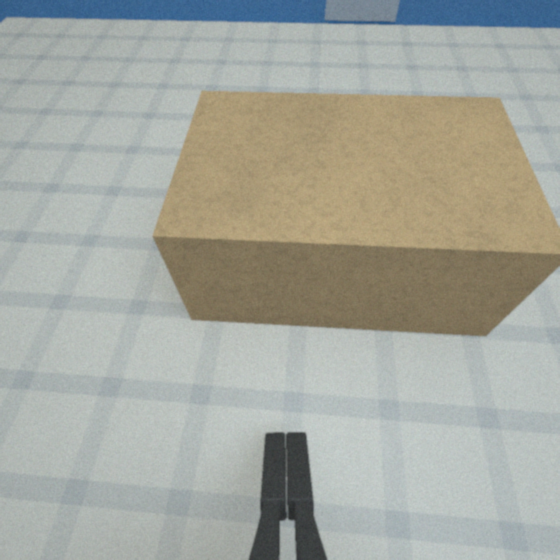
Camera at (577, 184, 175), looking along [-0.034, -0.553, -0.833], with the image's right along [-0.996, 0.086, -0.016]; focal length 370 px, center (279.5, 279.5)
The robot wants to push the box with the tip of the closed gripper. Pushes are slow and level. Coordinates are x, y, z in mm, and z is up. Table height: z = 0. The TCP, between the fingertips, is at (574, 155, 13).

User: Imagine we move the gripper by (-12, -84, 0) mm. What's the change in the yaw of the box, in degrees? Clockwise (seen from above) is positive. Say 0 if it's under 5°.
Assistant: 9

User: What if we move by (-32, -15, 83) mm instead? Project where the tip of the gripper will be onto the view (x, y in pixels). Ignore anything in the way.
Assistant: (406, 299)

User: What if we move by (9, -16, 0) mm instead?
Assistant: (262, 403)
